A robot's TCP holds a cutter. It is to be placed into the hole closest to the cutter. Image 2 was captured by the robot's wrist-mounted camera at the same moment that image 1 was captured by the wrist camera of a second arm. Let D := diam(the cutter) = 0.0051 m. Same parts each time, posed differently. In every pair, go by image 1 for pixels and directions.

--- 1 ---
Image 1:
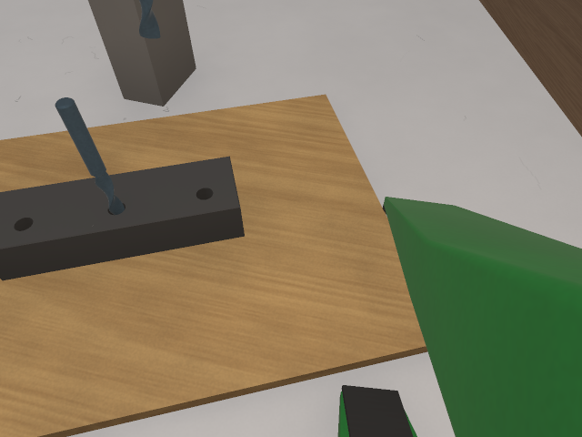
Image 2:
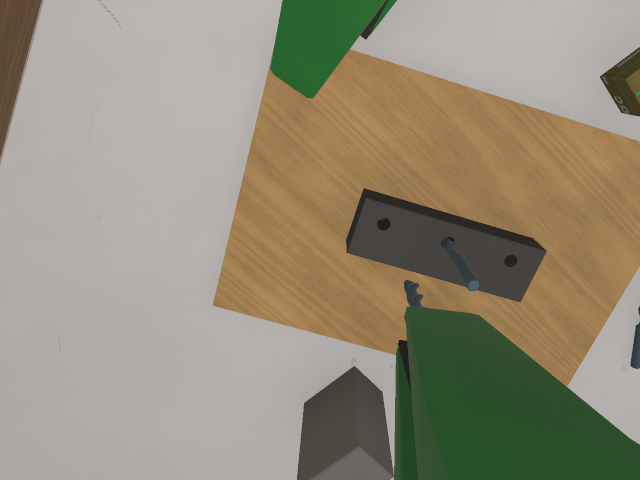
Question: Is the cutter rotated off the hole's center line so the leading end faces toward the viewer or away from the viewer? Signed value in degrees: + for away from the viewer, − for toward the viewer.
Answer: +10
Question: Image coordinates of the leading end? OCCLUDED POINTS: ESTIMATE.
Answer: (150, 35)
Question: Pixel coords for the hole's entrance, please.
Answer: (204, 193)

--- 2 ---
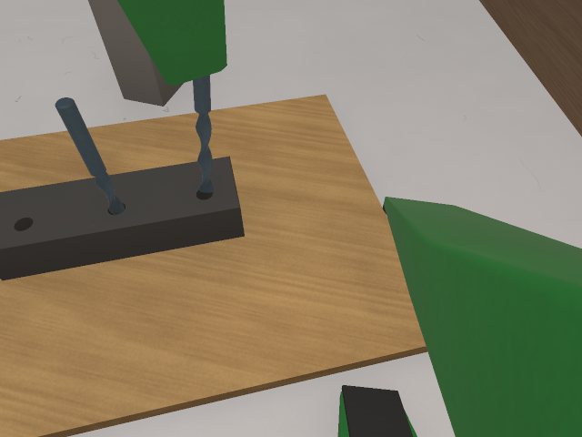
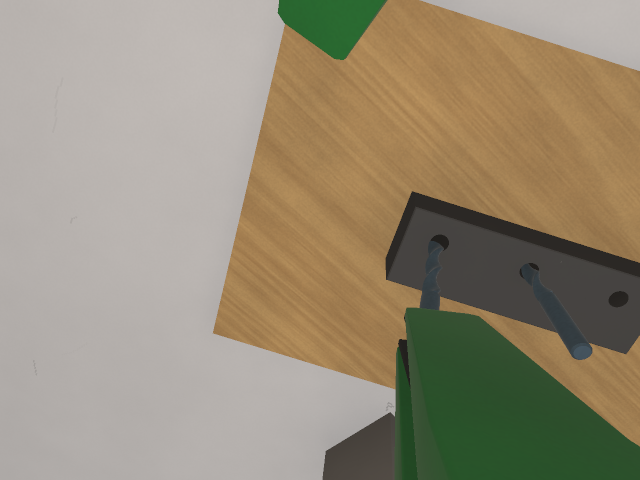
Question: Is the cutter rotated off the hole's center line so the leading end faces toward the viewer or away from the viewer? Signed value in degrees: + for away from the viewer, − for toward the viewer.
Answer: -5
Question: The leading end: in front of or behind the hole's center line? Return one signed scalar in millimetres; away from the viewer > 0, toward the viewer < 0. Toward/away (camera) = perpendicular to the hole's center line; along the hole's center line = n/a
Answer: +0.9
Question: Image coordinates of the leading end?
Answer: (206, 190)
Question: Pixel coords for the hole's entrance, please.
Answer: (204, 193)
